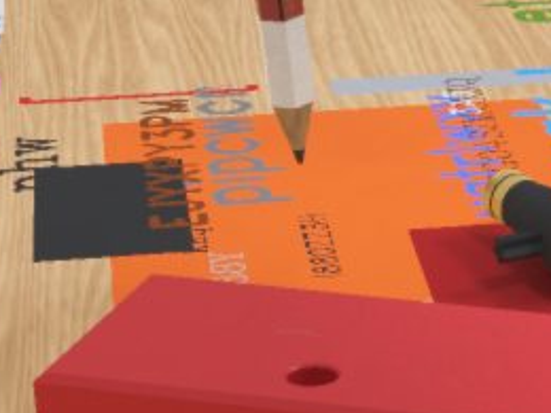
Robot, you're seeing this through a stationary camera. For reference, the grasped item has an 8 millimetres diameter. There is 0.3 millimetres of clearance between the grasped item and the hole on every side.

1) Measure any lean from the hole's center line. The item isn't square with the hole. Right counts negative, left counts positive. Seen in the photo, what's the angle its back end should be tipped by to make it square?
-4°
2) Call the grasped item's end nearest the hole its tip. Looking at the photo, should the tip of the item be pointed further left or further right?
It should be pointed further left.
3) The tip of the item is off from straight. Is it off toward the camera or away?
away
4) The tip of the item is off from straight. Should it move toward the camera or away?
toward
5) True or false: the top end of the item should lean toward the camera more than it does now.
False
